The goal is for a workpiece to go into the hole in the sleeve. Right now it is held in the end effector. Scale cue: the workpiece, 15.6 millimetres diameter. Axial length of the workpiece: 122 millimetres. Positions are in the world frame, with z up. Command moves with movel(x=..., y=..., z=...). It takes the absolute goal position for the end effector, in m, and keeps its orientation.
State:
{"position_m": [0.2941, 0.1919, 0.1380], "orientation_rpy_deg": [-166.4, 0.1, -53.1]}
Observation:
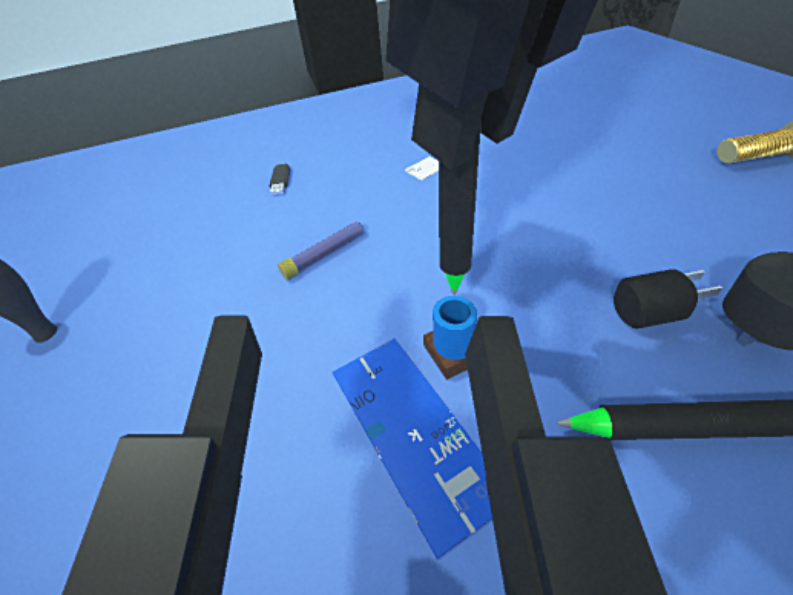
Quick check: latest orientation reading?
[-166.4, 0.1, -53.1]

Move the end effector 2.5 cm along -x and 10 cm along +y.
movel(x=0.2691, y=0.2919, z=0.1380)

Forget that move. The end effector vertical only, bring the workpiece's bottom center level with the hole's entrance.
movel(x=0.2941, y=0.1919, z=0.1288)
